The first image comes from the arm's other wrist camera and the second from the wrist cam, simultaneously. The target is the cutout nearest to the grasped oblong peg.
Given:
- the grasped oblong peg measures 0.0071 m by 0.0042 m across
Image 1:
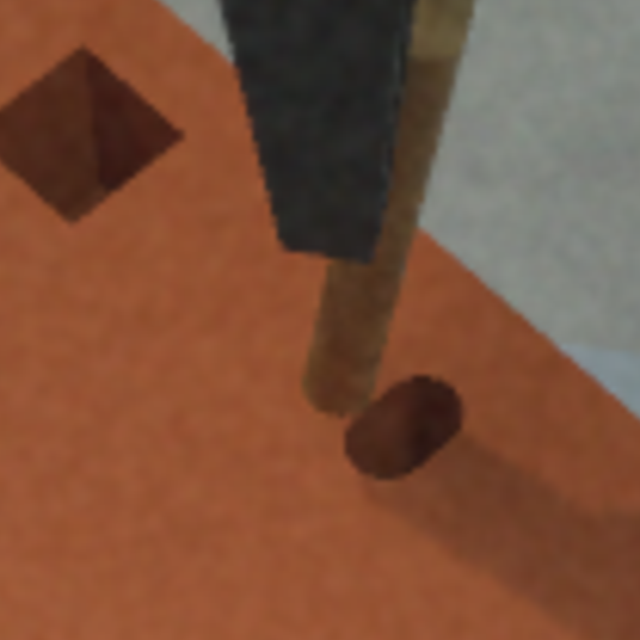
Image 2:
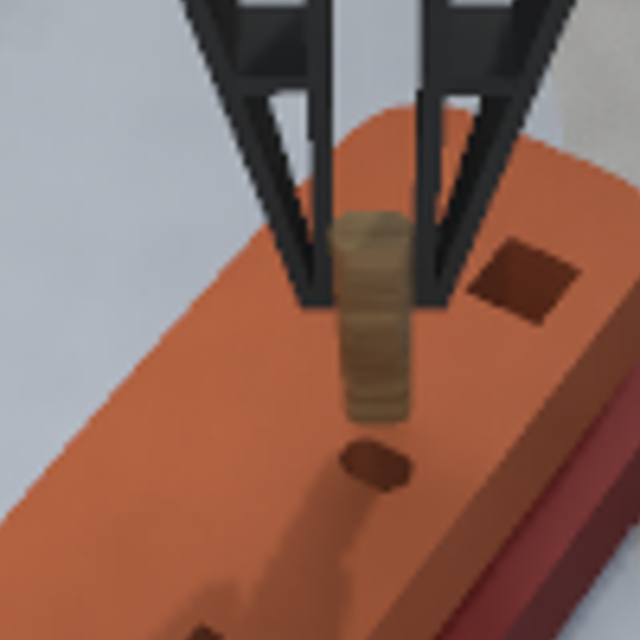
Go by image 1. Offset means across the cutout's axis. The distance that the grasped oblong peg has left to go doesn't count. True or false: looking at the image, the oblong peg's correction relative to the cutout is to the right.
True
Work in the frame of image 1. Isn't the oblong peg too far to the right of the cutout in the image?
No
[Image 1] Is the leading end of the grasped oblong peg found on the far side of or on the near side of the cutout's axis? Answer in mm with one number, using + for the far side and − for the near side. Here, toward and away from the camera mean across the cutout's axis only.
1.2
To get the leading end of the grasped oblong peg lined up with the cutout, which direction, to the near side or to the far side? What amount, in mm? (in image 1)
1.2 mm to the near side
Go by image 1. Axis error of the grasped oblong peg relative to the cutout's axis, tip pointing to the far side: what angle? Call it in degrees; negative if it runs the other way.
-1
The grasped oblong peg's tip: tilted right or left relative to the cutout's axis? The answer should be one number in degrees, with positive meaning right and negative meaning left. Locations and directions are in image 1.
-8
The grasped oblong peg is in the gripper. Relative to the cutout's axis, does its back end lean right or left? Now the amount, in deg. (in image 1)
8° right
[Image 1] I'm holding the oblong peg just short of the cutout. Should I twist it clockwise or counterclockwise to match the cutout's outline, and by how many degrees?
Clockwise, 35 degrees.
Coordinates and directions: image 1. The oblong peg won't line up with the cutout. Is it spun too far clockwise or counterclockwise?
It's spun 35° too far counterclockwise.
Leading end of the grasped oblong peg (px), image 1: (342, 365)
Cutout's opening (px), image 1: (404, 427)
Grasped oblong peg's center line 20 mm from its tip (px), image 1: (394, 151)
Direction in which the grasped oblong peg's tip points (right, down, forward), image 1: [-0.13, 0.38, 0.92]
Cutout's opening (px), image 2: (376, 464)
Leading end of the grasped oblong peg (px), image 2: (378, 407)
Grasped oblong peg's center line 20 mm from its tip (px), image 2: (373, 302)
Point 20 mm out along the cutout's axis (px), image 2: (361, 345)
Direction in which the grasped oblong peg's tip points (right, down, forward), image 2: [0.03, 0.31, 0.95]
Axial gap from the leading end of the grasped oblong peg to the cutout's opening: 4.8 mm
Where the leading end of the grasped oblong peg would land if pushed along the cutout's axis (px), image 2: (381, 433)
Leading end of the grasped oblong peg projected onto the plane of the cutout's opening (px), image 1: (342, 408)
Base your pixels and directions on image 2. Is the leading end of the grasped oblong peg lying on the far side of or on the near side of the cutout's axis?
Far side
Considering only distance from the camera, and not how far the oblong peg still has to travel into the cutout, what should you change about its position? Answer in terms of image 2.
Move it closer to the camera
